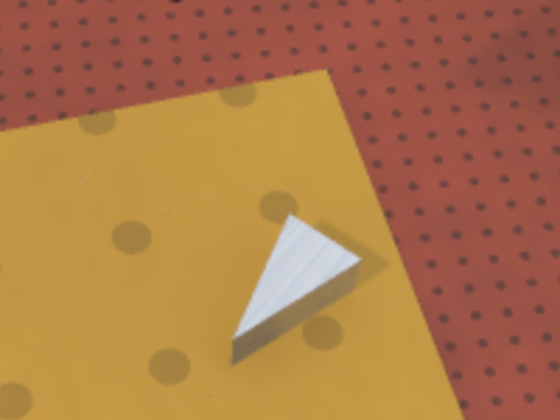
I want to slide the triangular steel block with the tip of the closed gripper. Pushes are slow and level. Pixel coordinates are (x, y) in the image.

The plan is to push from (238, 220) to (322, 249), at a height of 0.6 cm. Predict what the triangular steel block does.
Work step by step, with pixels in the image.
In the image, it goes mostly right.
The center of mass is at (293, 285). Projected to the push's height, it's at (292, 289).
The push's line passes above the center of mass.
Pushing right, above the center of mass, turns it clockwise.
Answer: It slides, and turns clockwise by about 50° (seen from above).
